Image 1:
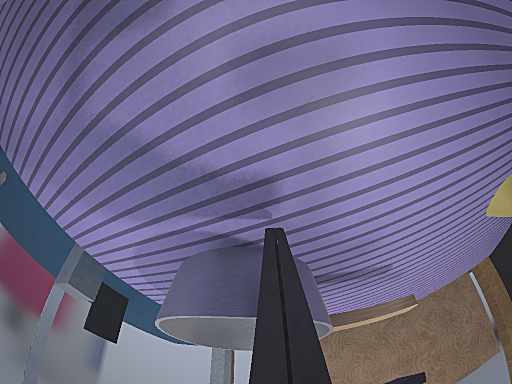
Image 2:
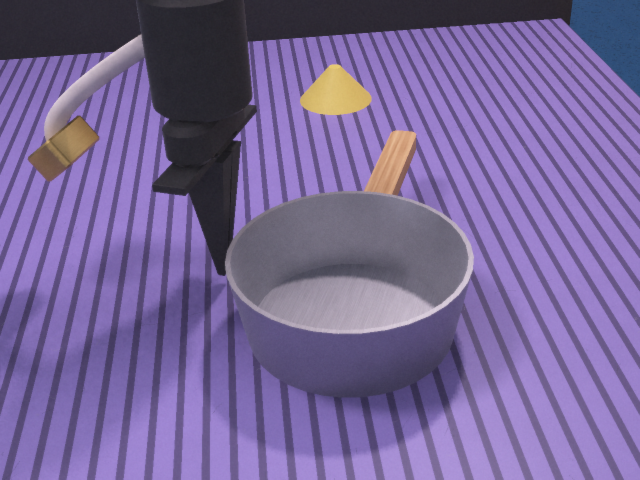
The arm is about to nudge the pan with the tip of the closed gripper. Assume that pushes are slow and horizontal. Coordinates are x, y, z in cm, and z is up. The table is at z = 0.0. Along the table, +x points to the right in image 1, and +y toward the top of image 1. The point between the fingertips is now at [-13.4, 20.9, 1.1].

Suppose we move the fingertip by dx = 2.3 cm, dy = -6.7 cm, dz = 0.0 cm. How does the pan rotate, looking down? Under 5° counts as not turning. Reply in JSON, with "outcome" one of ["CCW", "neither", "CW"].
{"outcome": "CW"}

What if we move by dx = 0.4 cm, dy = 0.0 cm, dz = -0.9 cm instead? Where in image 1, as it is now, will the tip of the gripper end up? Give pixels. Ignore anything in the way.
[278, 220]

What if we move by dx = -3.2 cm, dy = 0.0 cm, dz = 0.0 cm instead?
[225, 230]

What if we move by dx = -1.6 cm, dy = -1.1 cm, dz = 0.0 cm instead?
[249, 240]

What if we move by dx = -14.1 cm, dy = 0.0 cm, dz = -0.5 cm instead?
[101, 218]

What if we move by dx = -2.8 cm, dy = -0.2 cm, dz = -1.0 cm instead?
[232, 221]
